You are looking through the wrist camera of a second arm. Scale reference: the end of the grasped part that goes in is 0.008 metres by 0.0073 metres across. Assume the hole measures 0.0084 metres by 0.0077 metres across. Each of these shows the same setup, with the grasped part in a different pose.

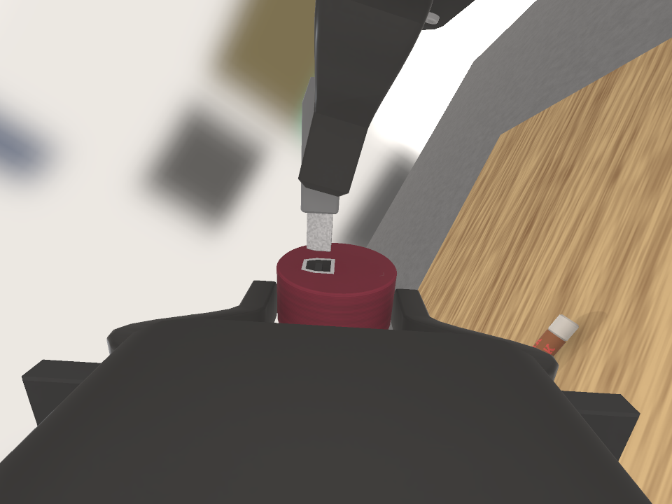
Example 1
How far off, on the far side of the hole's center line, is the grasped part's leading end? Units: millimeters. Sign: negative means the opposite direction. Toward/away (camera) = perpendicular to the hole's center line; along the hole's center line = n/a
0
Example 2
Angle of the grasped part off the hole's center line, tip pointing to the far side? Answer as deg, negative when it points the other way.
0.0
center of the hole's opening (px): x=318, y=265
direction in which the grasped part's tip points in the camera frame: [-0.05, 0.92, 0.39]
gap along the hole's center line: 6 mm

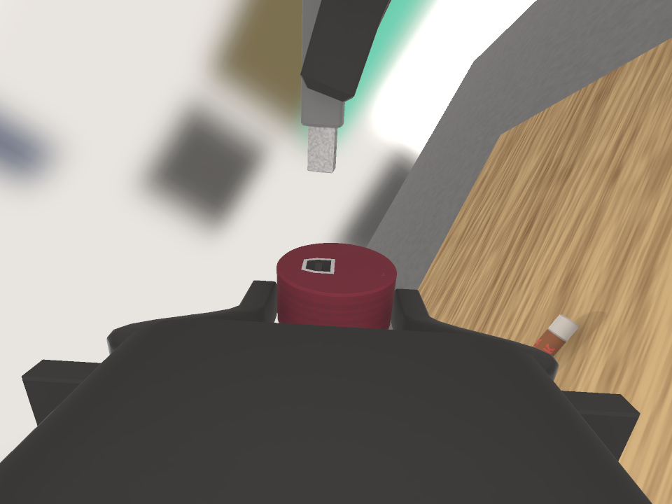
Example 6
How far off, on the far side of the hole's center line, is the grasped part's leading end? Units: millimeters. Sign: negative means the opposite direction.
2
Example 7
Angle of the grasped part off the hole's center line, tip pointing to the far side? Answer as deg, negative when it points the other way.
0.0
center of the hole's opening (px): x=318, y=265
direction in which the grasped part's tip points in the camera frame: [-0.05, 0.92, 0.39]
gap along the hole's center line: 29 mm

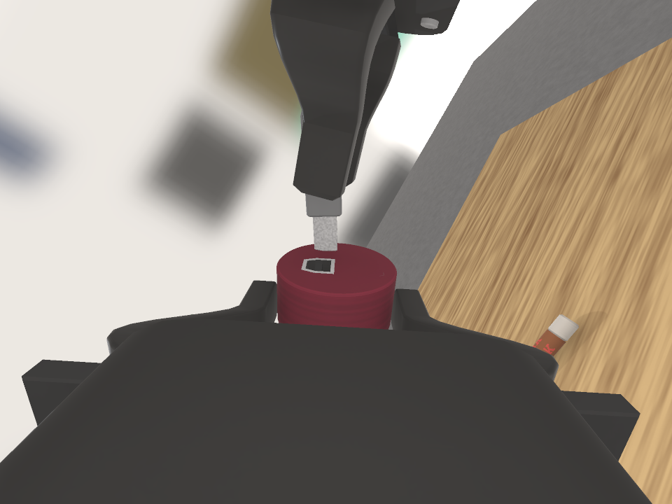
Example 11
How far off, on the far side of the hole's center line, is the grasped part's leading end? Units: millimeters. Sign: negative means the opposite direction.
6
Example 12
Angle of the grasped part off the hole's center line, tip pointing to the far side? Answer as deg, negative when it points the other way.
2.7
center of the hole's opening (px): x=318, y=265
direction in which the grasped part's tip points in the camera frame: [0.02, 0.90, 0.44]
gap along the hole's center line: 4 mm
